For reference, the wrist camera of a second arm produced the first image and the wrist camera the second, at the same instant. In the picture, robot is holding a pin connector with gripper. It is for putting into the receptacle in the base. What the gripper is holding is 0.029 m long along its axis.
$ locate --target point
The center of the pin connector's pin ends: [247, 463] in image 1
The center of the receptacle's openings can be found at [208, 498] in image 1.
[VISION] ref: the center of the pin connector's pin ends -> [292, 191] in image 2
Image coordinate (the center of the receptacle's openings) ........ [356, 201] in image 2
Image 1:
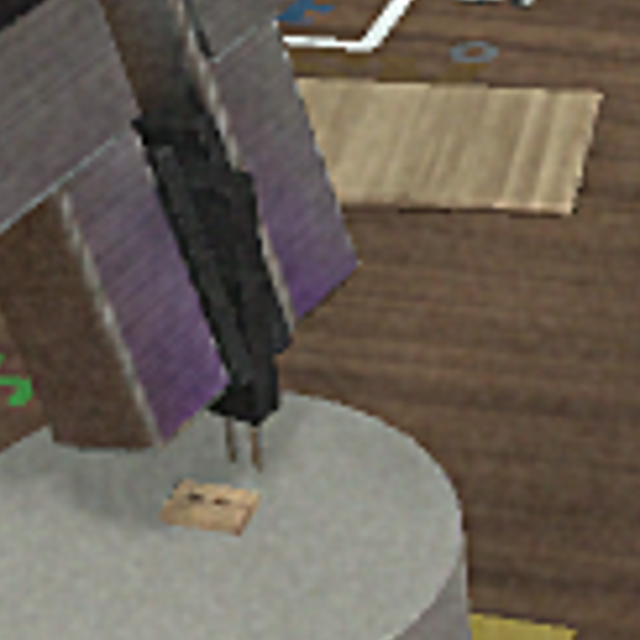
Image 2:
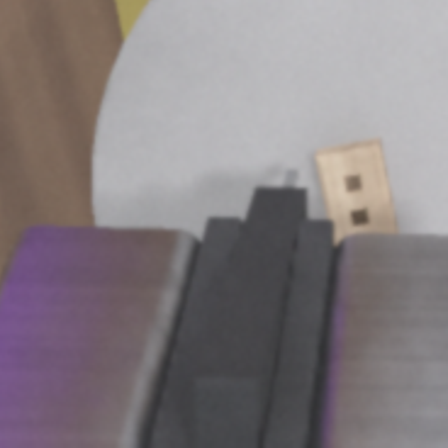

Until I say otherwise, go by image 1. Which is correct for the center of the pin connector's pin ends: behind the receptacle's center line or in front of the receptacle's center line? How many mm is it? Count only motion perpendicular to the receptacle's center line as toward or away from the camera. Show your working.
Image 1: leading end at [247, 463], receptacle at [208, 498]
Image 2: leading end at [292, 191], receptacle at [356, 201]
Let g be the gap along the axis, d the offset away from image 1's camera, and s the offset to the right in image 1
s ≈ 3.7 mm
In image 1 it looks 2.6 mm out along the axis: 0.81 g + 0.58 d = 2.6
In image 2 it looks -4.6 mm across the axis (right is positive): -0.68 d - 0.73 s = -4.6
Solving: g = 1.2 mm, d = 2.8 mm
=> behind, 2.8 mm
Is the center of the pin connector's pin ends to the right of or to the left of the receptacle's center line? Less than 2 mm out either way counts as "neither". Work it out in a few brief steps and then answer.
Leading end at [247, 463], receptacle at [208, 498]
Gap along the axis ≈ 1.3 mm
Pushed straight in, it lands at [249, 475]
Its miss has a component of 43.0 px to the right
Scale that way ≈ 11.7 px/mm
Offset = 43.0 / 11.7 = 3.7 mm
=> right
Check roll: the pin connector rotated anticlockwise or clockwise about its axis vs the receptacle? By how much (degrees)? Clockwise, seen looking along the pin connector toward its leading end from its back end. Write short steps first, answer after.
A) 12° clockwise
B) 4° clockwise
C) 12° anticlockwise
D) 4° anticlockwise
Across its leading end, its midline runs from [231, 458] to [263, 468]
Matched to the receptacle, that would run from [229, 460] to [265, 466]
So it's rolled about 12° clockwise
=> A
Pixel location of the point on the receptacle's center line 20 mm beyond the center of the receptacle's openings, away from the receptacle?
[180, 302]
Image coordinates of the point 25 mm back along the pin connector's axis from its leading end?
[214, 214]
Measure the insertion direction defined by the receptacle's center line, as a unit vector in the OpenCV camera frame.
[0.01, 0.75, 0.66]
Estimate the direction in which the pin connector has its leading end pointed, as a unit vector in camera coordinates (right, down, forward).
[0.01, 0.75, 0.66]
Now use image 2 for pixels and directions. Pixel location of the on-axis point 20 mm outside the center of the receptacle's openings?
[328, 355]
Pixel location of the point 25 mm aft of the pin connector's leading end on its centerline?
[235, 394]
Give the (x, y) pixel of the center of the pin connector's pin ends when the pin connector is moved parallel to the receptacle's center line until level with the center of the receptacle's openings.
[294, 183]
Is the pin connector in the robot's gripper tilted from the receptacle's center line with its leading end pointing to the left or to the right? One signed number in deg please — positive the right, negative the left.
0
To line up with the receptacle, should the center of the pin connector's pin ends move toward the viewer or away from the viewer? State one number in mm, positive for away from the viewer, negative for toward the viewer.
0.3
